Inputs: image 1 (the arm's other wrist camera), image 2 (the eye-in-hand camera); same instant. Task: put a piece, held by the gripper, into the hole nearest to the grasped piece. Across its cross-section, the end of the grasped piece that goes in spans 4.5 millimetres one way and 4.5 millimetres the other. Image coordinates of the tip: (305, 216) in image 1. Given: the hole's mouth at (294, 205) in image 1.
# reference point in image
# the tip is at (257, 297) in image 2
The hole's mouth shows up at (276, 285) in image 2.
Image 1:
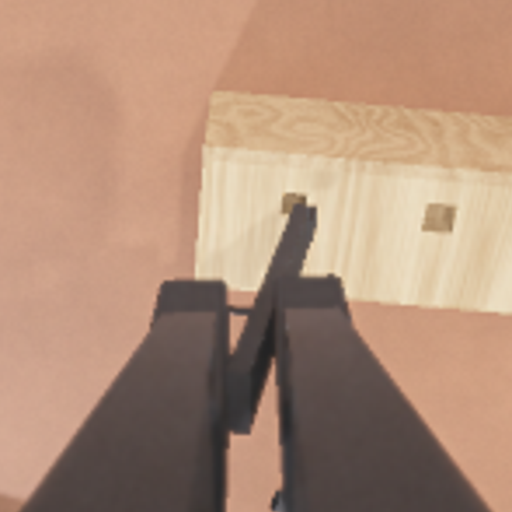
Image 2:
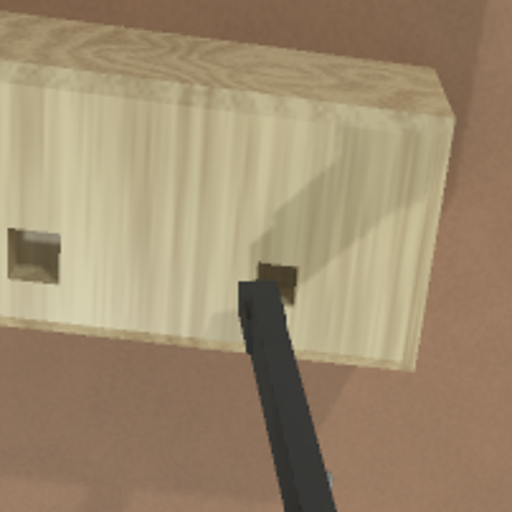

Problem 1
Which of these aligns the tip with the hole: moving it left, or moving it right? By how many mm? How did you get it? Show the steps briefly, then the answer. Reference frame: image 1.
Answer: Tip at (305, 216), hole at (294, 205)
Gap along the axis ≈ 4.7 mm
Pushed straight in, it lands at (304, 205)
Its miss has a component of 10.6 px right
Scale that way ≈ 5.1 px/mm
Offset = 10.6 / 5.1 = 2.1 mm
Final answer: left, 2.1 mm

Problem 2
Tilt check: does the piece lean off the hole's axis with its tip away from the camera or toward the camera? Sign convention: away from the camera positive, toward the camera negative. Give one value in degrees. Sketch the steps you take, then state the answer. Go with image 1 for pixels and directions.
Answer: If it were straight, the piece would be seen about 26° from end-on
It's seen about 18° from end-on
Its tail end leans 26 - 18 = 8° toward the camera, so its tip points away from the camera
Final answer: 8

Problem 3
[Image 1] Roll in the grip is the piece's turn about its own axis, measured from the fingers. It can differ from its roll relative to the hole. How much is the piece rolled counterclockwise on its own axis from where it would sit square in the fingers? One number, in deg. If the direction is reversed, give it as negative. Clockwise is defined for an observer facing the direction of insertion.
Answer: -2

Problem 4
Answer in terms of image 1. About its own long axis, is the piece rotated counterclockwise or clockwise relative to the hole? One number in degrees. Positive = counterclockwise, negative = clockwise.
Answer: 6

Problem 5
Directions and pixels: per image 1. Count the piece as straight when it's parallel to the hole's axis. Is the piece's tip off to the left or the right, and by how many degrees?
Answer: The right, 8°

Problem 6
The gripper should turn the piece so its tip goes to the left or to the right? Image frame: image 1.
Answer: So the tip goes to the left.
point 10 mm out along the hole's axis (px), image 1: (295, 228)
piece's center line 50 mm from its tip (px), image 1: (268, 318)
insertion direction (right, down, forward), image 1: [0.04, -0.56, 0.83]
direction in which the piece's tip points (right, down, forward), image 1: [0.18, -0.42, 0.89]
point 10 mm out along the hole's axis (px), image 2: (274, 313)
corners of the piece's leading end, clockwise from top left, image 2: (237, 280), (276, 278), (276, 313), (238, 315)
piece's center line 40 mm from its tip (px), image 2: (304, 492)
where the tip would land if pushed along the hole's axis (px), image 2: (258, 284)

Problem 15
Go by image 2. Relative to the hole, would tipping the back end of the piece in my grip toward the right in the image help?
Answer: No

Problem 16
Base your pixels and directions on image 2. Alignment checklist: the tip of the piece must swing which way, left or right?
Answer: right
